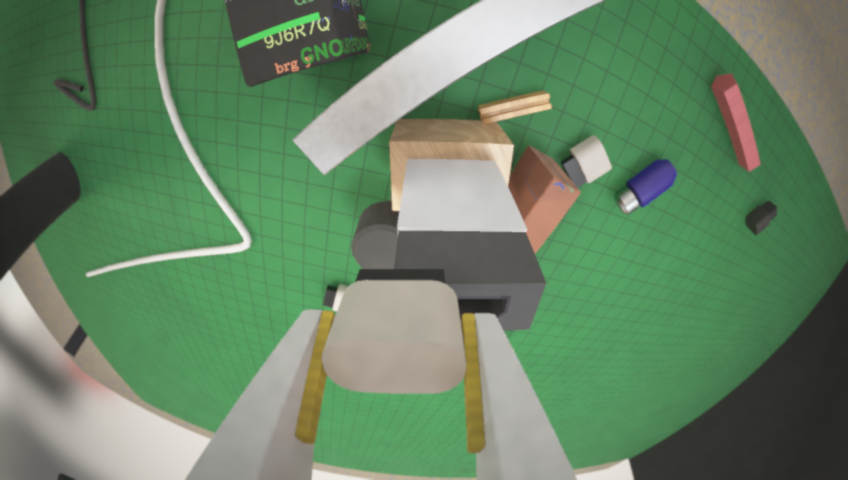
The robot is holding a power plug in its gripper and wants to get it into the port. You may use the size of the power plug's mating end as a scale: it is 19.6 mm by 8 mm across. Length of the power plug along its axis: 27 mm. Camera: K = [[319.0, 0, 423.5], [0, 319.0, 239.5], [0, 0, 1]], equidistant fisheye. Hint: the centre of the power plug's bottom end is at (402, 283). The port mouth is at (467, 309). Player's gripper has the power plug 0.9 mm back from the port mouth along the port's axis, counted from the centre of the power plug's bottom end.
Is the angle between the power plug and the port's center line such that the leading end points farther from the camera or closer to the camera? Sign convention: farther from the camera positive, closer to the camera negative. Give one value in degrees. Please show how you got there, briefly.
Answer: If it were straight, the power plug would be seen about 44° from end-on
It's seen about 34° from end-on
Its back end leans 44 - 34 = 10° closer to the camera, so its leading end points farther from the camera
=> 10

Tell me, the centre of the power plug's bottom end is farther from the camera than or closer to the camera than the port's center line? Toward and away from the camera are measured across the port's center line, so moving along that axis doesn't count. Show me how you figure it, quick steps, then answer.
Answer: Leading end at (402, 283), port at (467, 309)
Gap along the axis ≈ 0.9 mm
Pushed straight in, it lands at (402, 280)
Its miss has a component of 31.4 px closer to the camera
Scale that way ≈ 2.76 px/mm
Offset = 31.4 / 2.76 = 11.4 mm
=> closer

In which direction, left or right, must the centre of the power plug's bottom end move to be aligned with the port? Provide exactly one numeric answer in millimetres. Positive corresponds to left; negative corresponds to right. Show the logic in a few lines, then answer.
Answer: Leading end at (402, 283), port at (467, 309)
Gap along the axis ≈ 0.9 mm
Pushed straight in, it lands at (402, 280)
Its miss has a component of 64.9 px left
Scale that way ≈ 4.02 px/mm
Offset = 64.9 / 4.02 = 16.1 mm
=> -16.1

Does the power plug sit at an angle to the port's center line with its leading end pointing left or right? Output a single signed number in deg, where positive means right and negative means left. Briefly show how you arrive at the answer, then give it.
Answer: Leading end at (402, 283)
20 mm back along its center line: (395, 342)
If it were straight, that would be at (395, 354)
The difference has a component of 1.9 px right
At about 5.25 px/mm, that's 1.9 / 5.25 = 0.4 mm
Its back end leans asin(0.4 / 20) = 1° that way, so its leading end points left
=> -1

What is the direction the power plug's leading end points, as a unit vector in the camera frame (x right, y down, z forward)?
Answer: [0.00, -0.43, 0.90]

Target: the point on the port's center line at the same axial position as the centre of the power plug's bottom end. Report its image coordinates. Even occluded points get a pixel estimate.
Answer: (468, 312)
